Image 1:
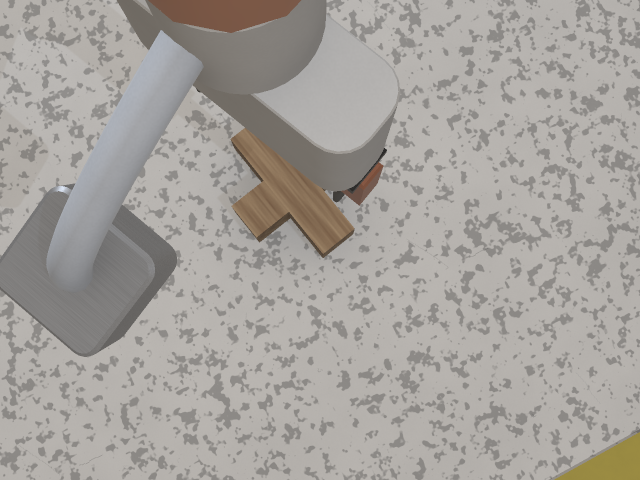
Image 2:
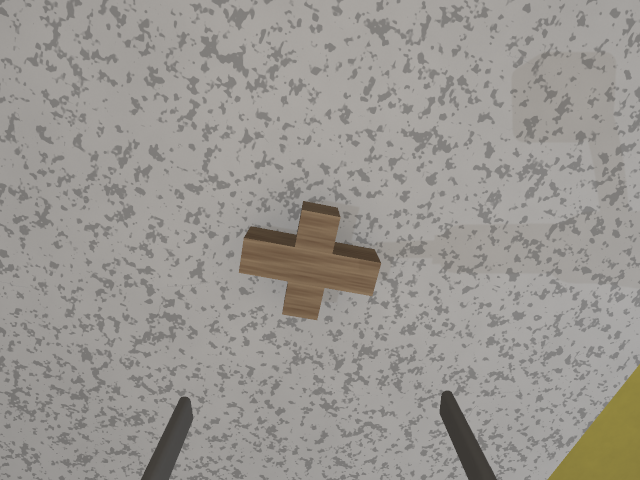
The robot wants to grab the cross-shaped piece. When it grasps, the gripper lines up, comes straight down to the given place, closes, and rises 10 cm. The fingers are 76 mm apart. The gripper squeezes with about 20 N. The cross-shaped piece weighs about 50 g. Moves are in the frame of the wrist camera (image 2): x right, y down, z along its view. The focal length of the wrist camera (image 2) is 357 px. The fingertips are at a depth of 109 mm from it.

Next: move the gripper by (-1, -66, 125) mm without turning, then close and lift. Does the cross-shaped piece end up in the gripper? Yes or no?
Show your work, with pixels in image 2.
Open fingertips: (258, 217) and (373, 215)
Their height above the table: 7 mm
Way in: clear.
The fingers overlap it by 19 mm from their tips.
Width at the pads: 24 mm
Once gripped, the pads press on it about 10° from head-on.
Weight: about 50 g
Center of mass: (310, 260), 29 mm horizontally from the middle of where it's gripped
The pads can hold that.
Answer: Yes

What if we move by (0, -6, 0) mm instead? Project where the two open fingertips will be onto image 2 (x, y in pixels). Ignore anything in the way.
(192, 388) and (440, 382)

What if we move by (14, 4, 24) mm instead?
(252, 390) and (455, 386)

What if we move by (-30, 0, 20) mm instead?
(129, 383) and (340, 378)
